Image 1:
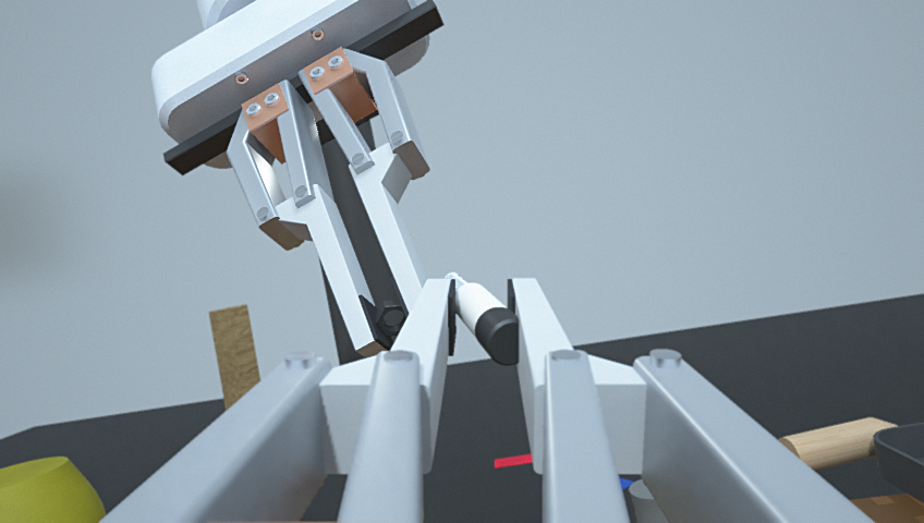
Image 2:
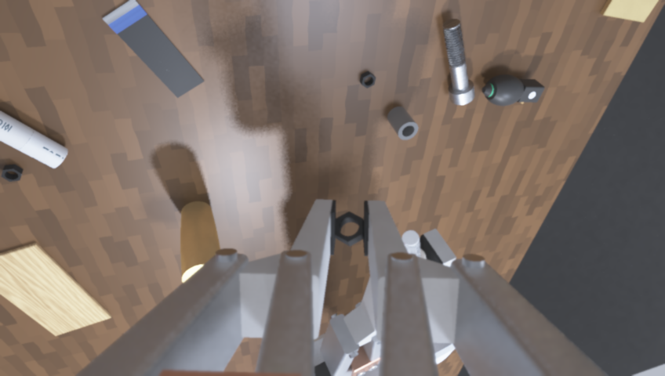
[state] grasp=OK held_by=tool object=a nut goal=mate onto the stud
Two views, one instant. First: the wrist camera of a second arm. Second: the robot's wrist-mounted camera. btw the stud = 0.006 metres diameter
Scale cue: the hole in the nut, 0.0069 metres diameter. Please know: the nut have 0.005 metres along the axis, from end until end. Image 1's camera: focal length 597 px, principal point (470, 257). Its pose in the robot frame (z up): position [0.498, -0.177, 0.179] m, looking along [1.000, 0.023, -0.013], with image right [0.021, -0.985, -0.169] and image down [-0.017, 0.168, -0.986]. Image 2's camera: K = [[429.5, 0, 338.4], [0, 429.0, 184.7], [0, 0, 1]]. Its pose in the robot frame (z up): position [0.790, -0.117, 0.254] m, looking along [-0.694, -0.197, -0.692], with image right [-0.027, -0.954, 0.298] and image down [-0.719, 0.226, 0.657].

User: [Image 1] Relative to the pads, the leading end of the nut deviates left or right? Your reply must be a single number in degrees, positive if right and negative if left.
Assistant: 8.3
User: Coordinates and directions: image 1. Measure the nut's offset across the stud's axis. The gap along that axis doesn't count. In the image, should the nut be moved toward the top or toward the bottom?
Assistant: Top
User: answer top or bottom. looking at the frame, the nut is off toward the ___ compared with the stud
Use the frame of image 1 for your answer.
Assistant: bottom
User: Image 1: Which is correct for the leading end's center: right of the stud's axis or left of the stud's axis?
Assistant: left
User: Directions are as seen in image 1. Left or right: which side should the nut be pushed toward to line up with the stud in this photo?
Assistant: right
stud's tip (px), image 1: (452, 282)
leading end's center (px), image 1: (394, 320)
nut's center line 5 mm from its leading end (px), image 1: (392, 315)
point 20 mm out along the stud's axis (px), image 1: (438, 267)
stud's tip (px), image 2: (410, 237)
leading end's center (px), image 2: (350, 231)
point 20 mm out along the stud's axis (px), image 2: (407, 213)
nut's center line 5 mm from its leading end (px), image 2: (348, 226)
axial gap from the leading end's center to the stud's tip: 3.6 mm
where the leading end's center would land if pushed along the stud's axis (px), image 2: (352, 235)
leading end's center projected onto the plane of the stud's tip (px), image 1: (396, 324)
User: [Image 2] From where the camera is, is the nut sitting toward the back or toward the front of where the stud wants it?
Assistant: back
